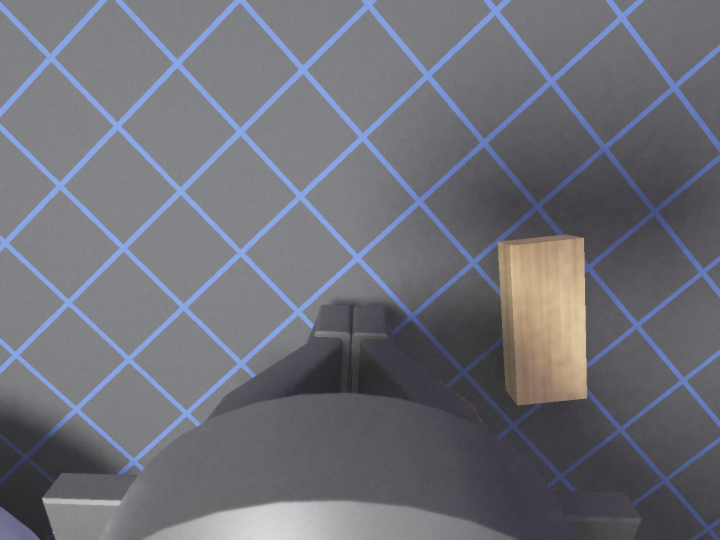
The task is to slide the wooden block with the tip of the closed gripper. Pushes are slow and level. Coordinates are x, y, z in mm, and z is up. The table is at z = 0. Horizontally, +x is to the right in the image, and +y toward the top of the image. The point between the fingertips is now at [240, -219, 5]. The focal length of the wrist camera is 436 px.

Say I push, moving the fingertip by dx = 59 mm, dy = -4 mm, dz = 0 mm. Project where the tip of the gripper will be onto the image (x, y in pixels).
[539, 352]

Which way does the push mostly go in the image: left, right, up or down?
right

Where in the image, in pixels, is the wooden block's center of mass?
[541, 319]

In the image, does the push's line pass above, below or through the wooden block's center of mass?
Below it

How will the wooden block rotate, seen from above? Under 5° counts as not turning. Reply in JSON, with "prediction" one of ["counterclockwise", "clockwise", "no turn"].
{"prediction": "counterclockwise"}

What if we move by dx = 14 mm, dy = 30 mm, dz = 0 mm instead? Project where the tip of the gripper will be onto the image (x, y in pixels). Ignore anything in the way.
[396, 242]
